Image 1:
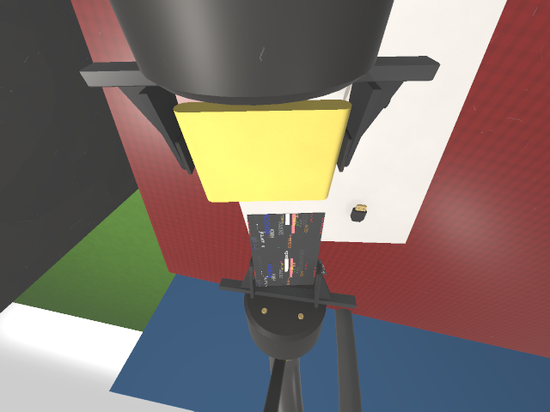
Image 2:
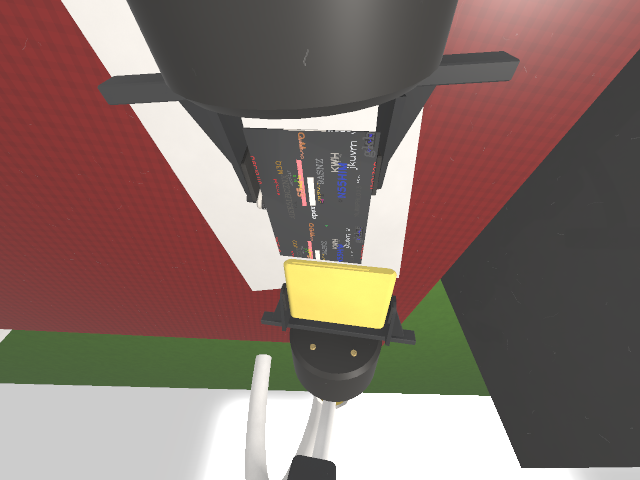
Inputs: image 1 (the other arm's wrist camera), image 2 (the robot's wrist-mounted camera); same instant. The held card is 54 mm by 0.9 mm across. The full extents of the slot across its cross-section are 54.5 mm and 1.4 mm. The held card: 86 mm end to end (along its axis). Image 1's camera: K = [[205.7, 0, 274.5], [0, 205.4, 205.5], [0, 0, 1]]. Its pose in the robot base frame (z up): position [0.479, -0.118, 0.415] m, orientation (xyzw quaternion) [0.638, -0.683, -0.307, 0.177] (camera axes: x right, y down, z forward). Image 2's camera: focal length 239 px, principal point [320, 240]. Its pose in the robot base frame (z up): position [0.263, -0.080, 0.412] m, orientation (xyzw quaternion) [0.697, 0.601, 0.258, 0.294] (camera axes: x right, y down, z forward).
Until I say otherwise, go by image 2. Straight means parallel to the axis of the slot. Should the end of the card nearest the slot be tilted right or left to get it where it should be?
left
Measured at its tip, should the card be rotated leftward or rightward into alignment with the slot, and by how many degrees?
Leftward, 2°
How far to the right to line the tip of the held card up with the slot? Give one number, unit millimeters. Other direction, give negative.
+7
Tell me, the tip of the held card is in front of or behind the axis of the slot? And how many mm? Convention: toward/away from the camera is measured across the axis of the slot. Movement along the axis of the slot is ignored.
4 mm in front
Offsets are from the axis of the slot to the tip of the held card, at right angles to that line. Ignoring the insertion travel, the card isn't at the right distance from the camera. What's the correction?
Move it farther from the camera.
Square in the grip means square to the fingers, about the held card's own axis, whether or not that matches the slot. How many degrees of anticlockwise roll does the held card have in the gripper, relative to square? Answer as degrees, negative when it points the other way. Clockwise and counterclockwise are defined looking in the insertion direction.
-10
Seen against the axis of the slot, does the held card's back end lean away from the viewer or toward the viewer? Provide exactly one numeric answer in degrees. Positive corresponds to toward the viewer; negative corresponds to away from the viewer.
+13
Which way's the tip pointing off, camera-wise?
Away from the camera.
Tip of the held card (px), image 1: [286, 213]
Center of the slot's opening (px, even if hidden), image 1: [276, 198]
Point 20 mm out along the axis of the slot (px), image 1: [276, 216]
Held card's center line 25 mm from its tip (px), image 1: [285, 239]
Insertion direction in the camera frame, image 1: [-0.01, -0.65, -0.76]
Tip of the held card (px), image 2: [319, 259]
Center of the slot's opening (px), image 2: [330, 266]
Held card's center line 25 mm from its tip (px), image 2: [317, 234]
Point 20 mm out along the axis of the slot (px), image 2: [330, 243]
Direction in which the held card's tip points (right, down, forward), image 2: [0.05, 0.64, 0.77]
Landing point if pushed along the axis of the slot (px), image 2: [320, 270]
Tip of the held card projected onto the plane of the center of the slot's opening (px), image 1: [286, 203]
